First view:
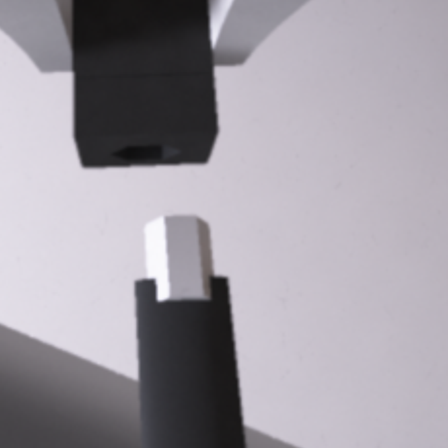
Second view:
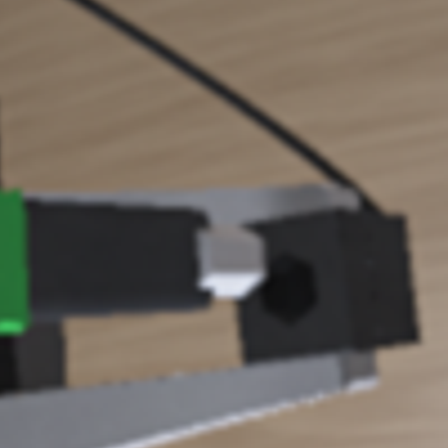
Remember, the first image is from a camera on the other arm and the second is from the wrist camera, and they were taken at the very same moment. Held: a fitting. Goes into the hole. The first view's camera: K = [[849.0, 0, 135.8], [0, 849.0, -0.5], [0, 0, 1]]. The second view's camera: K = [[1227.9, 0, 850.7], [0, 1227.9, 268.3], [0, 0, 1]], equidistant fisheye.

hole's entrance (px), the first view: [145, 153]
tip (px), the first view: [177, 223]
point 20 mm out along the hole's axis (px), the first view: [152, 300]
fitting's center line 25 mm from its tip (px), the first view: [192, 425]
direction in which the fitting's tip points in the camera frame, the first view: [-0.05, -0.85, 0.53]
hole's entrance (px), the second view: [287, 288]
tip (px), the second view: [240, 259]
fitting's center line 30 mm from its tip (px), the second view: [73, 259]
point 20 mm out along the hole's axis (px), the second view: [210, 290]
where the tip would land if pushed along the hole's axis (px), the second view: [278, 260]
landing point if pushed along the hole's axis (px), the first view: [173, 150]

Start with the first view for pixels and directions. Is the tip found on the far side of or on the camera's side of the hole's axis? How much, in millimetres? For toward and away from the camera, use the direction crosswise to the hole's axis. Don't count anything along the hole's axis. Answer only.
camera's side, 1 mm

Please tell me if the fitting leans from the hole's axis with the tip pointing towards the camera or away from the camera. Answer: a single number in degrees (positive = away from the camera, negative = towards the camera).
8

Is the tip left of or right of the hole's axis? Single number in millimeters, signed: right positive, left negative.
4

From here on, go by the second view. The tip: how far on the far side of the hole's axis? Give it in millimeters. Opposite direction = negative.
1

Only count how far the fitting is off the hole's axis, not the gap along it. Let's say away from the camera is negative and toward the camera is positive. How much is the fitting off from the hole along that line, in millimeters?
-1 mm
